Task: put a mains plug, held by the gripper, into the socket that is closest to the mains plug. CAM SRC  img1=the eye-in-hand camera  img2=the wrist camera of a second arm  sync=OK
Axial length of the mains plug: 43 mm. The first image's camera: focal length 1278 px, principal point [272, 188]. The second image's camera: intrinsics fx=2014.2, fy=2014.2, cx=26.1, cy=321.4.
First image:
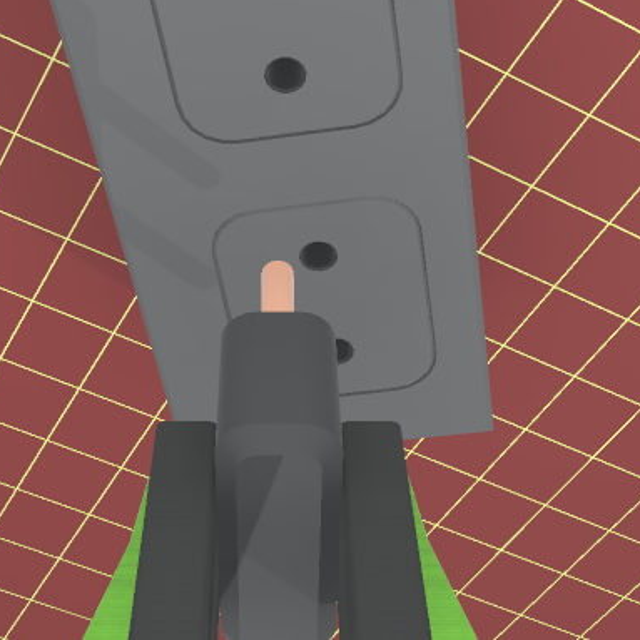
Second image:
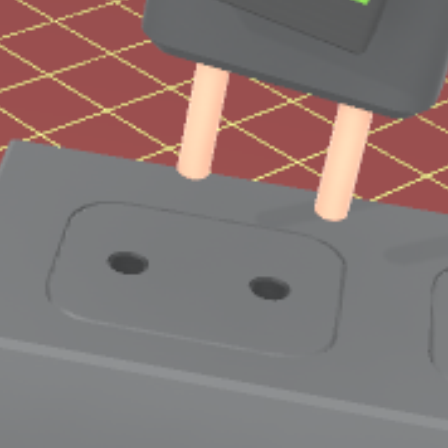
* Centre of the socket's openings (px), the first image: [327, 305]
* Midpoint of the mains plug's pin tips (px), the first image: [277, 324]
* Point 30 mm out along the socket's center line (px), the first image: [332, 453]
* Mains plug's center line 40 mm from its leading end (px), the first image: [278, 543]
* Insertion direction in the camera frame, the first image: [0.01, -0.58, 0.82]
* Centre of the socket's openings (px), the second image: [198, 275]
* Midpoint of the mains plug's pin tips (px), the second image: [260, 193]
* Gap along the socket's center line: 0.0102 m
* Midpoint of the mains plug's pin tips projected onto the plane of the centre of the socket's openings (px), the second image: [249, 258]
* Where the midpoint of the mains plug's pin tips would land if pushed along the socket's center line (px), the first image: [278, 279]
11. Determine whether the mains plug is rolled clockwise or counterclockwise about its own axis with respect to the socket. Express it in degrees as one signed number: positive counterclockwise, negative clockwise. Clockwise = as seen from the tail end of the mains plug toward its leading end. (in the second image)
-9
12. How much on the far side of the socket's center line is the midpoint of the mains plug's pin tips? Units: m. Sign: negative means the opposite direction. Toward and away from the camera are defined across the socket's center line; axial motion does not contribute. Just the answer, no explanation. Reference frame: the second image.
0.0063
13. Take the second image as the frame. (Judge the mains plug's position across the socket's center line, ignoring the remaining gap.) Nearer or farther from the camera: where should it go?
nearer
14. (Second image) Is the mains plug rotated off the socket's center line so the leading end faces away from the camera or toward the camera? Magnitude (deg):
Away, 1 degree
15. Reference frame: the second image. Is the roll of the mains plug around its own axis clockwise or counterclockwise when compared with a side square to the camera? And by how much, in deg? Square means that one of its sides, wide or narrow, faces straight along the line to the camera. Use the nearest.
Clockwise, 9 degrees
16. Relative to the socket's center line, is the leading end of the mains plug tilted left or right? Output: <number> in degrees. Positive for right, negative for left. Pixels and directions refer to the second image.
-2
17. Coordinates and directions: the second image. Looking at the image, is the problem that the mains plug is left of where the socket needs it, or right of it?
It's right of it.
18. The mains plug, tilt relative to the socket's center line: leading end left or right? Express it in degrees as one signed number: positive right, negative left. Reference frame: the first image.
-1
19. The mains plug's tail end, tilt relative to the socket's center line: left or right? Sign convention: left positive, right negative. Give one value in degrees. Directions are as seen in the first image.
-1
